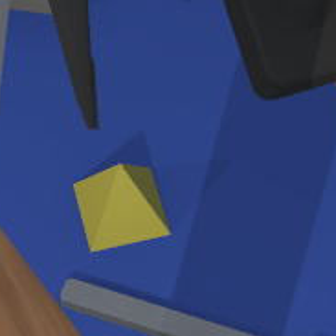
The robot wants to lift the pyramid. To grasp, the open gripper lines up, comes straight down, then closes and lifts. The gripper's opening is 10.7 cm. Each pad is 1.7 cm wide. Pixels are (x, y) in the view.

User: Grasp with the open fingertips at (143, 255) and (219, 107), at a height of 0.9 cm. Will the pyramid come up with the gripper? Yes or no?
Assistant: No
